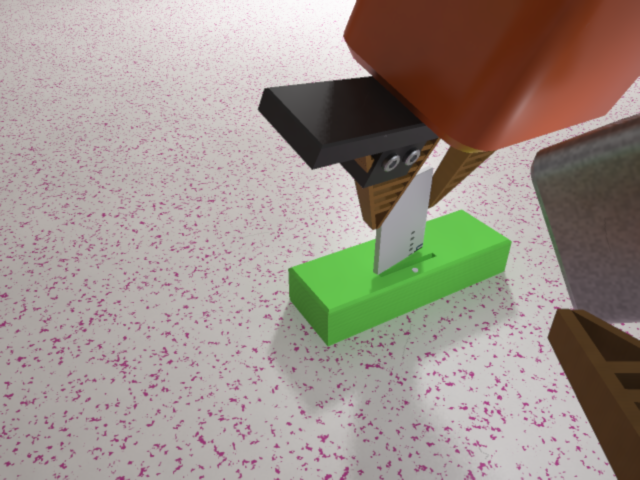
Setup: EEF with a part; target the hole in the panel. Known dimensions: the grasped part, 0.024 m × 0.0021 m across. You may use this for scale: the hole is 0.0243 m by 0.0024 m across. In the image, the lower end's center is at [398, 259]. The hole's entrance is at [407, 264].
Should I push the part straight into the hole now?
Not yet. Roll the part 12° clockwise, as seen from its rear end. Move the part 3 mm right and 1 mm closer to the camera. Then guide it straight in.
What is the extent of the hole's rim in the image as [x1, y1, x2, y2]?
[377, 252, 436, 277]
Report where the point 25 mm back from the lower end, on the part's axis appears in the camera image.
[405, 197]
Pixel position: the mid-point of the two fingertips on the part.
[400, 212]
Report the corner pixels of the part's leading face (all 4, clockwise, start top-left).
[372, 272], [417, 245], [422, 247], [377, 275]
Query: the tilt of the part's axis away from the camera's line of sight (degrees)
54°
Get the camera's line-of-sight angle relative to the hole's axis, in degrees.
54°
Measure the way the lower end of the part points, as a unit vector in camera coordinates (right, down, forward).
[0.00, 0.83, 0.56]
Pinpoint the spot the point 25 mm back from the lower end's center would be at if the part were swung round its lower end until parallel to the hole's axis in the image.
[405, 197]
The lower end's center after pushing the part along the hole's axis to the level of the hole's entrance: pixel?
[398, 262]
